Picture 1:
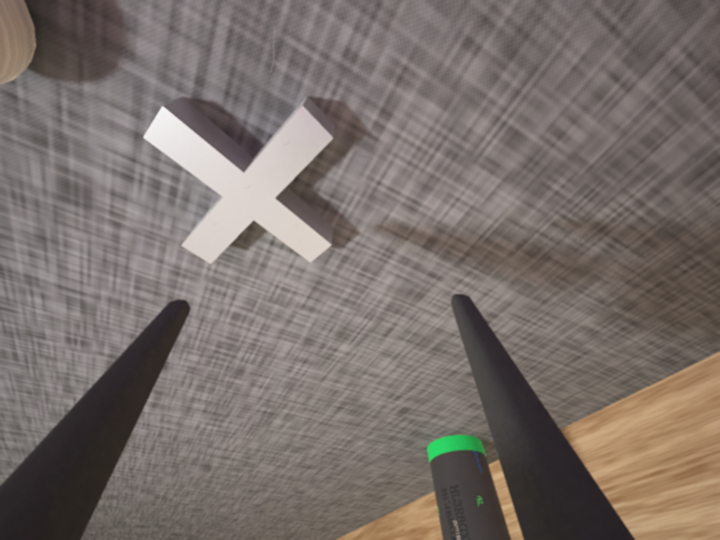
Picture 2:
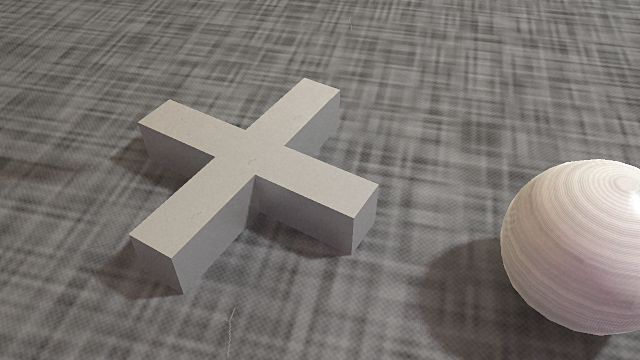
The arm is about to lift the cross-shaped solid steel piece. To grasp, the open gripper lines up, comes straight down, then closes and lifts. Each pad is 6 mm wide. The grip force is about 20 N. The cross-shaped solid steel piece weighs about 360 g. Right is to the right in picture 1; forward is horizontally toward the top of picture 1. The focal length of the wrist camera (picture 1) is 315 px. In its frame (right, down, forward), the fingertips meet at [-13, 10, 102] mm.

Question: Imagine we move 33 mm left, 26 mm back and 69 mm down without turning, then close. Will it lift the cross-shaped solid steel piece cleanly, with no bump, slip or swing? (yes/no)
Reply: no

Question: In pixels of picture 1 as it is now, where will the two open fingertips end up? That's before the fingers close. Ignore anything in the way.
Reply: [195, 248] and [351, 245]
